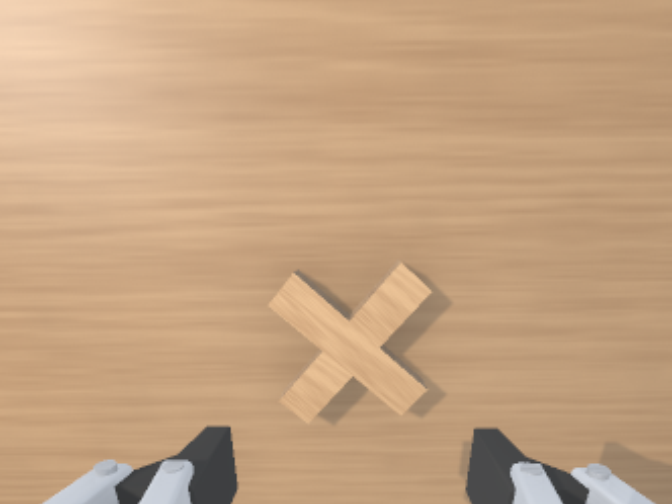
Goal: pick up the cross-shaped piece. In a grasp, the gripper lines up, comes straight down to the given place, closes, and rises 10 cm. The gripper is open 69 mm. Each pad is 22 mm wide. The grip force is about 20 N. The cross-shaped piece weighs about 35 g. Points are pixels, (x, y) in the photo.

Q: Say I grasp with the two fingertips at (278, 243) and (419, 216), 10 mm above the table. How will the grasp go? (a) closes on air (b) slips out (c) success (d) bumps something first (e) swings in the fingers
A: a
